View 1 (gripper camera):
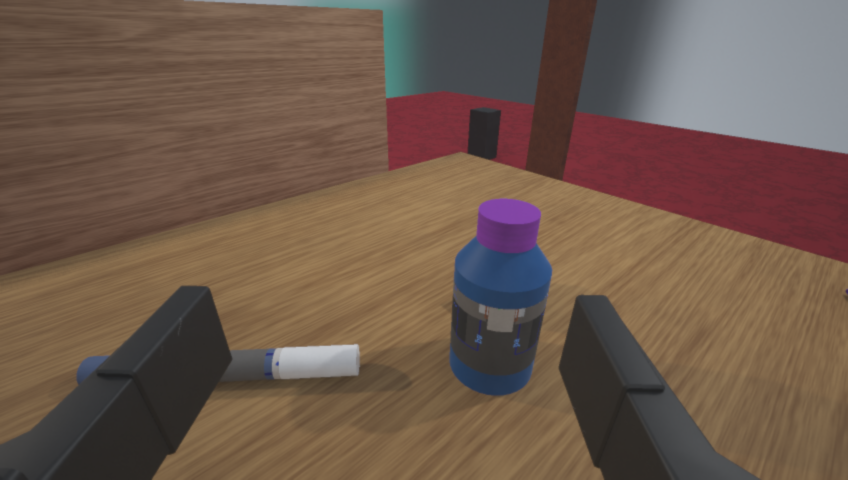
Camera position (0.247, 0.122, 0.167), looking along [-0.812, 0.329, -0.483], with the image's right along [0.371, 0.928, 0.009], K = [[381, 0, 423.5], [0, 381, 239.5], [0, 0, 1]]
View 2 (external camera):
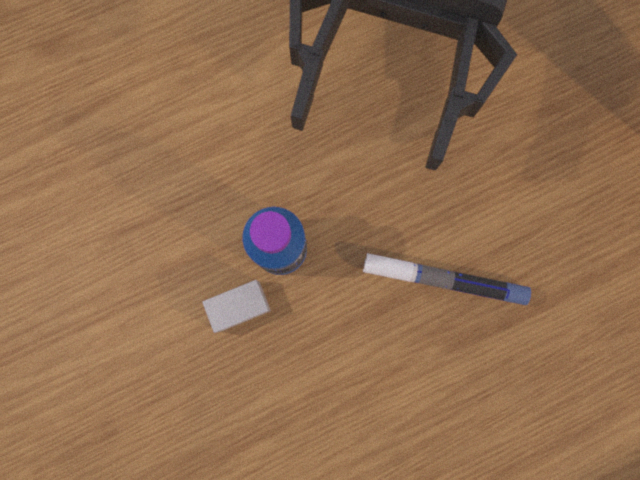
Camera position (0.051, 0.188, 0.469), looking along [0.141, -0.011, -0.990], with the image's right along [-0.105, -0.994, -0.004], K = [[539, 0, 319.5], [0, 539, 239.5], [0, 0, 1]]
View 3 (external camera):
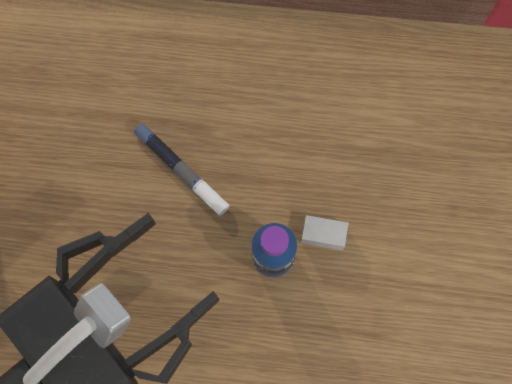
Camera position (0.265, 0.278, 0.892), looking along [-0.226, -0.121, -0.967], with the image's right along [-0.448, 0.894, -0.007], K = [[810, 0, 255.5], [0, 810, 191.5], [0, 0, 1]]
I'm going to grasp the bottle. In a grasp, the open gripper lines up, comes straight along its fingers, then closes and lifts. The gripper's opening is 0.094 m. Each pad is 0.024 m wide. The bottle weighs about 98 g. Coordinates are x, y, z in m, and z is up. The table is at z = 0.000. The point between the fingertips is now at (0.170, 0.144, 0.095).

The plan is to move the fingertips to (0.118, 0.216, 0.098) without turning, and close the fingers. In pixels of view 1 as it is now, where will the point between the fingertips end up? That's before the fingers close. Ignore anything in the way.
(510, 209)

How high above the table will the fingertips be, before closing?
0.098 m

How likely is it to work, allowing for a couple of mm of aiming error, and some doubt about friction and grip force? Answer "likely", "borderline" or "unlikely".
borderline
